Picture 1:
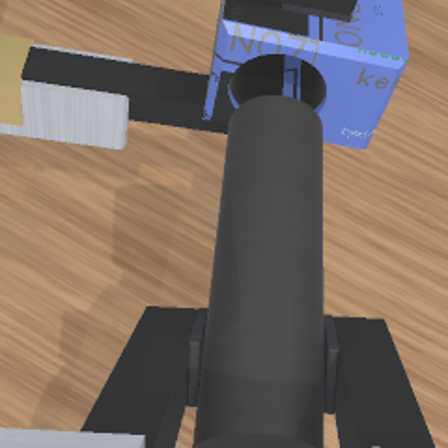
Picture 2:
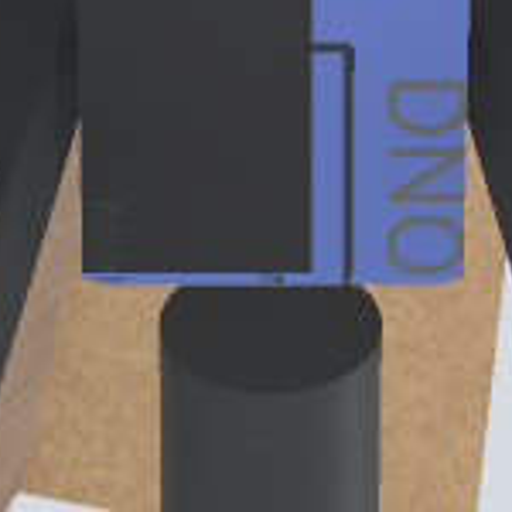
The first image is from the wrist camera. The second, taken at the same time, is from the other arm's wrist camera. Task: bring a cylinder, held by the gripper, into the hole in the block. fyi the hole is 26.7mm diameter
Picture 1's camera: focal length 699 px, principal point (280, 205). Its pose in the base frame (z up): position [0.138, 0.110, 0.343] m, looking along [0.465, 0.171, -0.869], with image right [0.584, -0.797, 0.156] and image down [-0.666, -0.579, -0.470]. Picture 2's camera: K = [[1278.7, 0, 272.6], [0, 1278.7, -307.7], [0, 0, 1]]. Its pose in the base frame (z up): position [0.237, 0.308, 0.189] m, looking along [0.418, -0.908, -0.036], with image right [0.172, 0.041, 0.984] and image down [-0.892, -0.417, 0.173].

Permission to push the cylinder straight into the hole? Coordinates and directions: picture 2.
Yes. It's lined up and straight, so slide it straight in.
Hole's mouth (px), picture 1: (277, 92)
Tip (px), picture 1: (275, 130)
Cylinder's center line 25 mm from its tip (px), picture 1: (271, 206)
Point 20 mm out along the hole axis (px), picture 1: (274, 146)
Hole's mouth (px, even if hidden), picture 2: (270, 197)
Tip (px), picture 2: (270, 319)
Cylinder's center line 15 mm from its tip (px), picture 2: (270, 444)
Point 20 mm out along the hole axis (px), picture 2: (270, 368)
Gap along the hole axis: 14.1 mm
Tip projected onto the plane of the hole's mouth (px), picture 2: (270, 197)
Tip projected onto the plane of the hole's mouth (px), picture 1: (277, 92)
